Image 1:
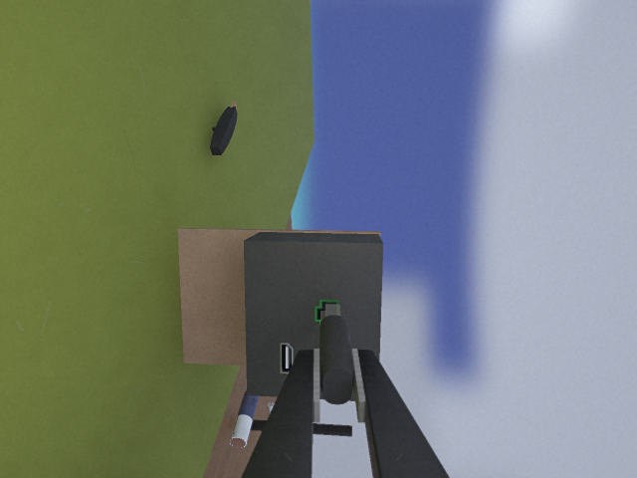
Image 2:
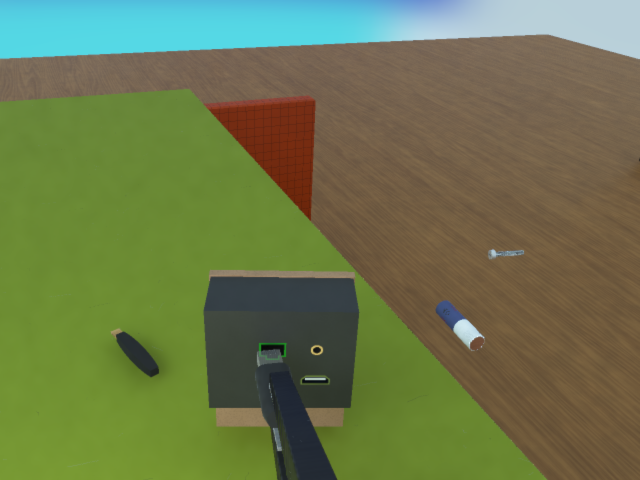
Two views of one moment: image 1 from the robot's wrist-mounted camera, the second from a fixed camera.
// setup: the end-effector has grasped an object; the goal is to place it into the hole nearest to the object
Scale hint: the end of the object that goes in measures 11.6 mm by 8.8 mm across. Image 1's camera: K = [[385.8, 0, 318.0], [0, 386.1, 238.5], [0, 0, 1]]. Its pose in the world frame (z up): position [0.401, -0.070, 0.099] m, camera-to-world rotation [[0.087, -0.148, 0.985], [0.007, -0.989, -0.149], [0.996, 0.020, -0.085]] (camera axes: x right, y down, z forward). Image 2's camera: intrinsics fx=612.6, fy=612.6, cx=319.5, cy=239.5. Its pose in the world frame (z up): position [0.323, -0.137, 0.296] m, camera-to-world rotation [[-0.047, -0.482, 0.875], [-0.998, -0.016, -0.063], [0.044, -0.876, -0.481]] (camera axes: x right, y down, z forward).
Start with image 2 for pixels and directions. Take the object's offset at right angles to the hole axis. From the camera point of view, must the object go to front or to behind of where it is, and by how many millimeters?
To behind, 1.8 mm

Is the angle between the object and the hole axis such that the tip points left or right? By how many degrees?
Left, 9.4 degrees

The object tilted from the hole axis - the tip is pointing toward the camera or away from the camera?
Away

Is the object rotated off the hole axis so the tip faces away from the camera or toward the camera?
Away
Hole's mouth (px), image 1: [329, 314]
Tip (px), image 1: [332, 315]
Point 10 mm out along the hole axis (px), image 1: [327, 321]
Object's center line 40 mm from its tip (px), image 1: [336, 369]
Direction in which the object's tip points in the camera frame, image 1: [0.00, -0.31, 0.95]
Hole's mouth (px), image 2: [272, 349]
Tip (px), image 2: [268, 355]
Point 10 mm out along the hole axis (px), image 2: [272, 362]
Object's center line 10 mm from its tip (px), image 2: [270, 366]
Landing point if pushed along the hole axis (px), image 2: [268, 346]
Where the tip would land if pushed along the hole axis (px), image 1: [333, 310]
